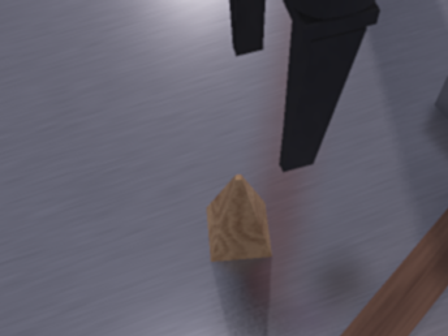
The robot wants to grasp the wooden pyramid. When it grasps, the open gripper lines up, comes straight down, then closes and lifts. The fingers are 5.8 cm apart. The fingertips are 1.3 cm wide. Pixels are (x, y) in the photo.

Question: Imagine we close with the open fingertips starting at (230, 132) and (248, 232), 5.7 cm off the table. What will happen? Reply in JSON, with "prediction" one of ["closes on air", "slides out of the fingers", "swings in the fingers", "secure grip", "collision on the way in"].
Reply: {"prediction": "secure grip"}
